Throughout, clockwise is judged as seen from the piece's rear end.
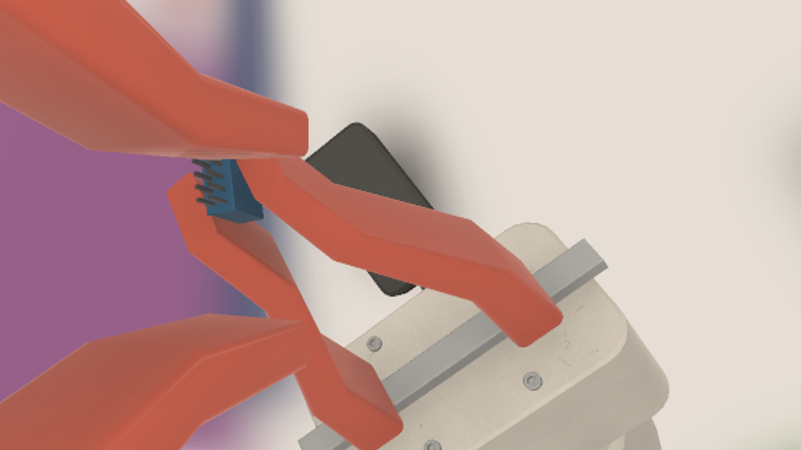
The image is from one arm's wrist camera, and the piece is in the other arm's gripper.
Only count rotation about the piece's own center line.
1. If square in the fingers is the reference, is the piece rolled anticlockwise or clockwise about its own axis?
anticlockwise
